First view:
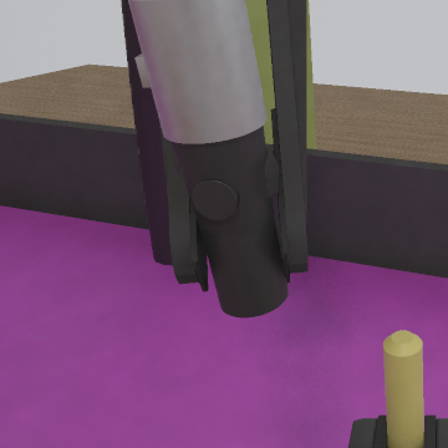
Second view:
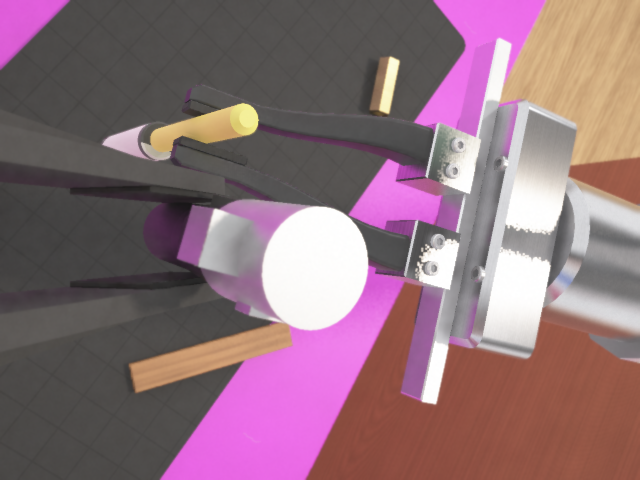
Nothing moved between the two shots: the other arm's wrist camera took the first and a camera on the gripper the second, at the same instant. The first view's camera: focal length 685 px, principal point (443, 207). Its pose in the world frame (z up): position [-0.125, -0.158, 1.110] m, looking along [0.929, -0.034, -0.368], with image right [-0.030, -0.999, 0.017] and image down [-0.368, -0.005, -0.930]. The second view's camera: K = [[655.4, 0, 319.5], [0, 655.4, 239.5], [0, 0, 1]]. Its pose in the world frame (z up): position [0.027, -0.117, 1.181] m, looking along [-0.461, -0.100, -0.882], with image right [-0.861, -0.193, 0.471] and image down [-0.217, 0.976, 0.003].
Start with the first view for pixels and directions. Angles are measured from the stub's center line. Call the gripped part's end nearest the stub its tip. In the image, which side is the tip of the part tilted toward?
Right
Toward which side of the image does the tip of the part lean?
Right
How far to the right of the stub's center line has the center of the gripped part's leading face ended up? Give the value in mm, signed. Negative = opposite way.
-25.9
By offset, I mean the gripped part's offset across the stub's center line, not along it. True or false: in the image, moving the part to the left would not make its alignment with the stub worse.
False
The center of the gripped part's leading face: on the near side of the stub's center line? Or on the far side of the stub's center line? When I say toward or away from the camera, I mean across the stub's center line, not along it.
far side
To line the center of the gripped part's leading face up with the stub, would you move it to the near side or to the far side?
near side
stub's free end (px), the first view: (402, 337)
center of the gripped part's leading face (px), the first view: (254, 298)
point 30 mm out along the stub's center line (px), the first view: (397, 183)
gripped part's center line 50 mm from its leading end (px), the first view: (196, 35)
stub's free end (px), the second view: (247, 118)
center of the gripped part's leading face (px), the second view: (172, 231)
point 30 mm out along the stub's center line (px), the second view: (320, 100)
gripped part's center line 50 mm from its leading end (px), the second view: (292, 262)
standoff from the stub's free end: 0.9 mm
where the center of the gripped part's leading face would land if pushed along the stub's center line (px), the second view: (171, 231)
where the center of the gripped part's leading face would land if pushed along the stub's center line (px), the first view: (255, 302)
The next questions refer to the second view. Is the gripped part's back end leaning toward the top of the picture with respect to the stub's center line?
no
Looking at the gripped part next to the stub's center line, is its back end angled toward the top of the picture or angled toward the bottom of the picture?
down
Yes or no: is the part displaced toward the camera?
Yes
